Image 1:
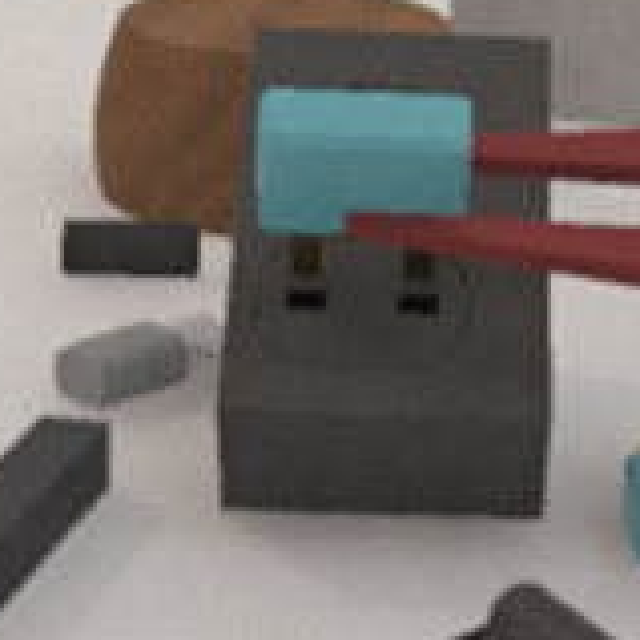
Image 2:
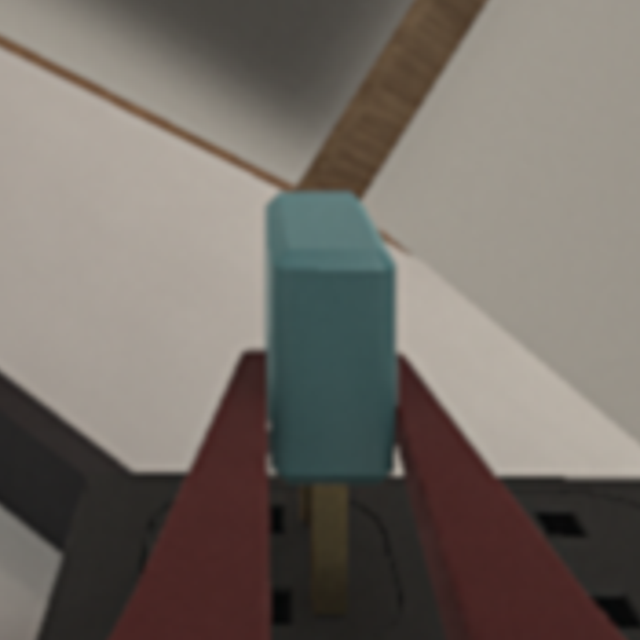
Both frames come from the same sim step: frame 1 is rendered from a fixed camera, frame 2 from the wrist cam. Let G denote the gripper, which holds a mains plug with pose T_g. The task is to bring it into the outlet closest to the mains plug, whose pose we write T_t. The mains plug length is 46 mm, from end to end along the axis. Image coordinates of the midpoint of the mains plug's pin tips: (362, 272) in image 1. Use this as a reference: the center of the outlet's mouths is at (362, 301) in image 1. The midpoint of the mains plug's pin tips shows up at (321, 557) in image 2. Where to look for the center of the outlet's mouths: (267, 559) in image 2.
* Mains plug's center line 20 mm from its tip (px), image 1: (363, 205)
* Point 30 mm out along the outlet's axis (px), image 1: (363, 199)
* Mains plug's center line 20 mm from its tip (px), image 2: (322, 408)
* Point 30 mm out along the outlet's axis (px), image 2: (268, 335)
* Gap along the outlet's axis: 0.2 mm
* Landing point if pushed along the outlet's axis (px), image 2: (321, 558)
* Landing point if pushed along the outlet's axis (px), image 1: (362, 272)
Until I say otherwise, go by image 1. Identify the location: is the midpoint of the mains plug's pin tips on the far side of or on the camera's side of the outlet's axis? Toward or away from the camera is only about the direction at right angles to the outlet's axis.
Far side
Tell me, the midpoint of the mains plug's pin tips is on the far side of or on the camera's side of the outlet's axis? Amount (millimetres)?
7.3 mm to the far side
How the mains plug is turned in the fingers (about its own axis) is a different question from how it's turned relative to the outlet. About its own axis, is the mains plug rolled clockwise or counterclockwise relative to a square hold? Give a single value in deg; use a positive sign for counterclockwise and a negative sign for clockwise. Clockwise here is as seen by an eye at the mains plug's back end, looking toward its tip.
1
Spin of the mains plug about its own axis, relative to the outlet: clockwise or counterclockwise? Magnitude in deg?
0°
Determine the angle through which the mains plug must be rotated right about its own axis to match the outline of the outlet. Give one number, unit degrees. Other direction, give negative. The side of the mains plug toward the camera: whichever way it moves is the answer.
0
